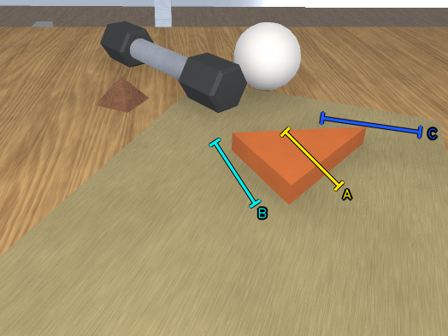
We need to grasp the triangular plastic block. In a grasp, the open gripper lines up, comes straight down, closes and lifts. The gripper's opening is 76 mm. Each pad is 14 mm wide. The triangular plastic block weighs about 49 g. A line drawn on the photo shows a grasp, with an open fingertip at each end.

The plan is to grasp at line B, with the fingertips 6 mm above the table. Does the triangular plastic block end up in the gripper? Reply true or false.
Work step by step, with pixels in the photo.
Open fingertips: (214, 142) and (255, 203)
Way in: clear.
Between the pads: nothing. They close 5 mm to the side of it.
Answer: false
